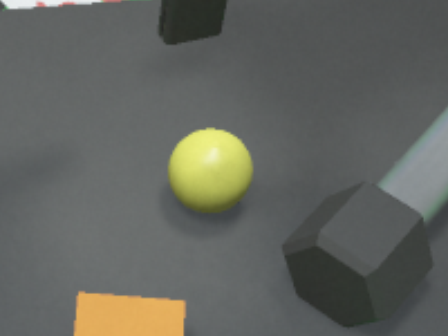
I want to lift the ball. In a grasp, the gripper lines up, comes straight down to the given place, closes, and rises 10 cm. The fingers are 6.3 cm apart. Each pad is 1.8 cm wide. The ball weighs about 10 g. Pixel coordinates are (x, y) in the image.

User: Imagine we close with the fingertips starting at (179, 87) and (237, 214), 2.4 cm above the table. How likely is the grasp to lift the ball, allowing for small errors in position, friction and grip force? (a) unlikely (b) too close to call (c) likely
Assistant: b
